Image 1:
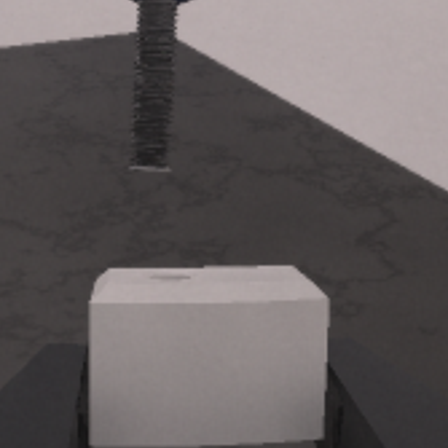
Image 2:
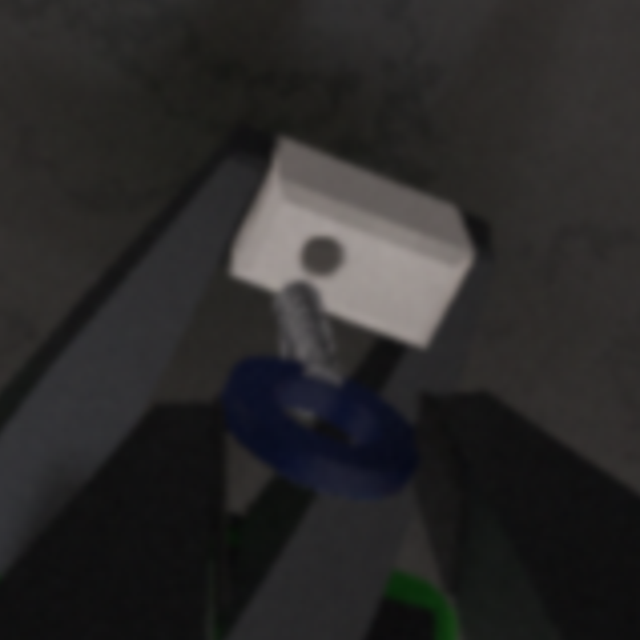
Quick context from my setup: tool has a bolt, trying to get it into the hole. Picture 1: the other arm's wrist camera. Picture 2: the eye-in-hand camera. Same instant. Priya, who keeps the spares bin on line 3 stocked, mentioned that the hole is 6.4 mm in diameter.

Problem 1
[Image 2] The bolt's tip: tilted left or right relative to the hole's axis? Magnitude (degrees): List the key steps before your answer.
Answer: Tip at x=299, y=299
30 mm back along its center line: x=317, y=406
If it were straight, that would be at x=296, y=415
The difference has a component of 20.7 px right
At about 9.7 px/mm, that's 20.7 / 9.7 = 2.1 mm
Its rear end leans asin(2.1 / 30) = 4° that way, so its tip points left
Answer: 4° left
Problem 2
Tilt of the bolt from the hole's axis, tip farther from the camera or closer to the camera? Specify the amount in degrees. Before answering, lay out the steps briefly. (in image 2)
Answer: Tip at x=299, y=299
30 mm back along its center line: x=317, y=406
If it were straight, that would be at x=296, y=415
The difference has a component of 8.6 px closer to the camera
At about 7.97 px/mm, that's 8.6 / 7.97 = 1.1 mm
Its rear end leans asin(1.1 / 30) = 2° that way, so its tip points farther from the camera
Answer: 2° farther
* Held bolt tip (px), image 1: x=149, y=170
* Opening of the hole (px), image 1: x=169, y=275
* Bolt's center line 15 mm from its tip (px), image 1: x=154, y=63
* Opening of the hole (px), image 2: x=322, y=257
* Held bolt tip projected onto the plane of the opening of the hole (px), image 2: x=299, y=256
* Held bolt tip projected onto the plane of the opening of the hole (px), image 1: x=148, y=276
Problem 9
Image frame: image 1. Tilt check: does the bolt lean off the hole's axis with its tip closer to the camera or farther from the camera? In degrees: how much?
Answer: 4° closer
